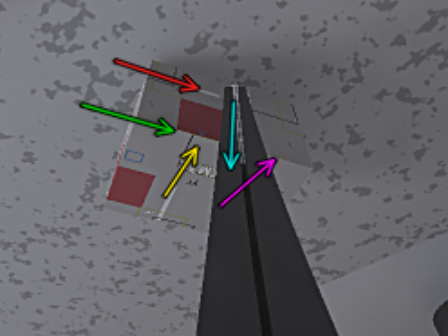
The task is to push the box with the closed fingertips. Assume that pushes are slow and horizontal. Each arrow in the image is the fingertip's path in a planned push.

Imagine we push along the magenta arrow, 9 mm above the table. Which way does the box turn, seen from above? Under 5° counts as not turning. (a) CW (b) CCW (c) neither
b
